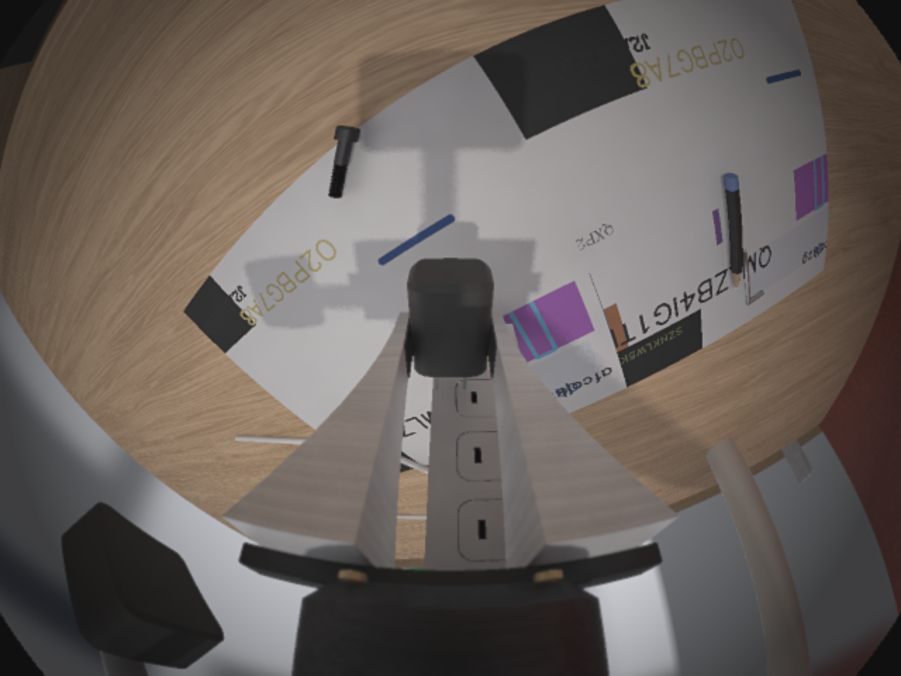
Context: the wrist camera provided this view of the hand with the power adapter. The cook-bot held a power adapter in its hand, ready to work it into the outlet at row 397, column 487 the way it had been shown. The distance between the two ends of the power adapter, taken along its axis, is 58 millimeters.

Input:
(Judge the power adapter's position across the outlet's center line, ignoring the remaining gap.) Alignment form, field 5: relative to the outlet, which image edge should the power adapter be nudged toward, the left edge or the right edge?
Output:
Right edge
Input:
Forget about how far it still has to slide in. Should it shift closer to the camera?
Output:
Yes
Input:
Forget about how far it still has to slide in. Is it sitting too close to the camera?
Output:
No
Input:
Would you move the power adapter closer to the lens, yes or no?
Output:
Yes
